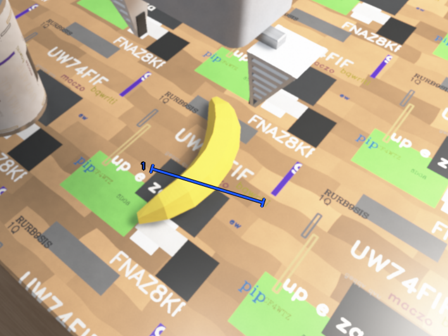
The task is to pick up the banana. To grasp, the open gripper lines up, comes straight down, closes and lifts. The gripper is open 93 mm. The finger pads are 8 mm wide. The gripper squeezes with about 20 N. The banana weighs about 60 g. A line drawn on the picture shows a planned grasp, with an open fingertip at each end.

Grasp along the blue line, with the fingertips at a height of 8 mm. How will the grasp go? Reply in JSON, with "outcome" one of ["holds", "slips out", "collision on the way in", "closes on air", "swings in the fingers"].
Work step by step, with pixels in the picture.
Open fingertips: (151, 168) and (263, 202)
Way in: clear.
The fingers overlap it by 18 mm from their tips.
Width at the pads: 31 mm
Once gripped, the pads press on it about 15° from head-on.
Weight: about 60 g
Center of mass: (205, 159), 21 mm horizontally from the middle of where it's gripped
The pads can hold that.
Answer: {"outcome": "holds"}
